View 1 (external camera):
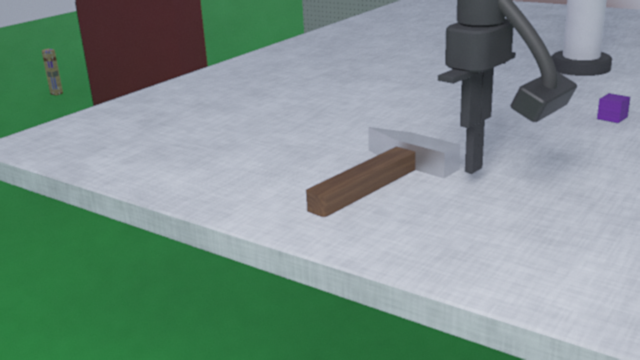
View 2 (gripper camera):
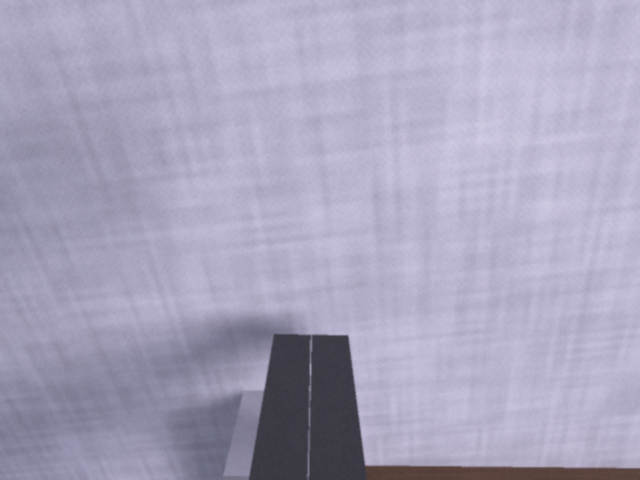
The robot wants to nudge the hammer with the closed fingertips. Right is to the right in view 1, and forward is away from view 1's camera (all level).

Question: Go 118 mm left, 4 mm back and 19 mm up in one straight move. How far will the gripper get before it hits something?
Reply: All the way
